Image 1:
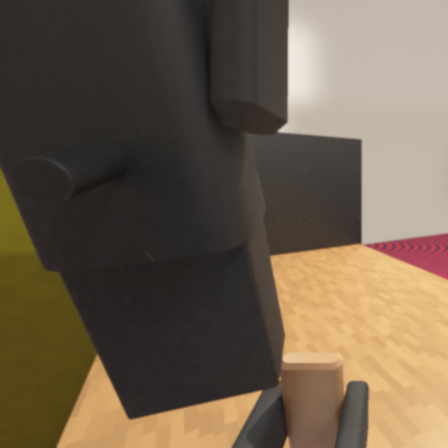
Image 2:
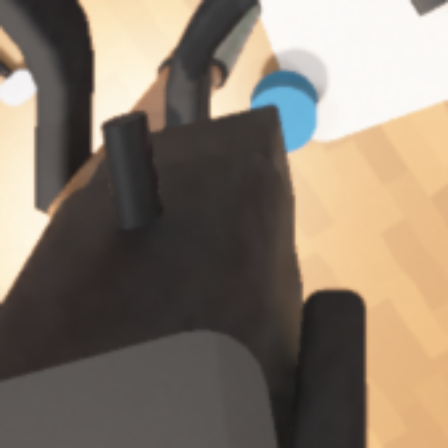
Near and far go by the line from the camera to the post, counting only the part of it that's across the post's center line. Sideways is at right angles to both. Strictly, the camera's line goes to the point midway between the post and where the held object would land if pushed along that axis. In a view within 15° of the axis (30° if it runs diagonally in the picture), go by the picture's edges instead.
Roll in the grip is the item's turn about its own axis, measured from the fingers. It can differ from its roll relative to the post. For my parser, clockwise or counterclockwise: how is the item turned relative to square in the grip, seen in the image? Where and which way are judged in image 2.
counterclockwise
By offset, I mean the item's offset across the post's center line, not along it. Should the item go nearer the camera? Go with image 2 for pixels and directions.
No
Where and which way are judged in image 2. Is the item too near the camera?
Yes
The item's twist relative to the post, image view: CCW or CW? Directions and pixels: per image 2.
CCW
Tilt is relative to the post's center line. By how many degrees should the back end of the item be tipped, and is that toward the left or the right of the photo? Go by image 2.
2°, toward the left.
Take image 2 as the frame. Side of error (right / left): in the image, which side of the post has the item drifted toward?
Right
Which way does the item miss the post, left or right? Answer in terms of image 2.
right
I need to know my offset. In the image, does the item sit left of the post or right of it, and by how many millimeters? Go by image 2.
Right of it, 8.5 mm
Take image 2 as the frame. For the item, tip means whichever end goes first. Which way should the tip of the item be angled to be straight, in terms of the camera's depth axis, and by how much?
Toward the camera, 2°
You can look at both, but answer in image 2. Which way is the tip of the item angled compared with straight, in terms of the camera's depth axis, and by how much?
Away from the camera, 2°
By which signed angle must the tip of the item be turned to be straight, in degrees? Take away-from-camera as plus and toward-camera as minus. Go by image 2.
-2°
